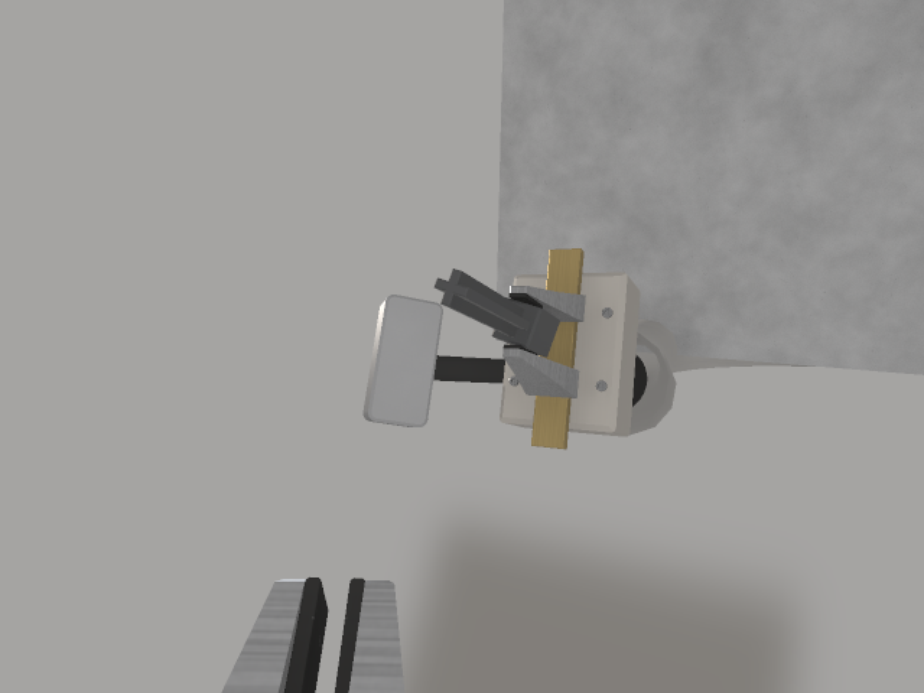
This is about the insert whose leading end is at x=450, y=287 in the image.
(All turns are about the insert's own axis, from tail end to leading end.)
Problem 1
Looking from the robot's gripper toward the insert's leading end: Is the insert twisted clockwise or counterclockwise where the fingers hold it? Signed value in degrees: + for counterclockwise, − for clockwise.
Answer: 16
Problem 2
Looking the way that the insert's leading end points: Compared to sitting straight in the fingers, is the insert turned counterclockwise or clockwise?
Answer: counterclockwise
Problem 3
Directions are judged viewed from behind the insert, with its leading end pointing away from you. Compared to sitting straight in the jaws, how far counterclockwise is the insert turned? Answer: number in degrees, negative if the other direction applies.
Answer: 16
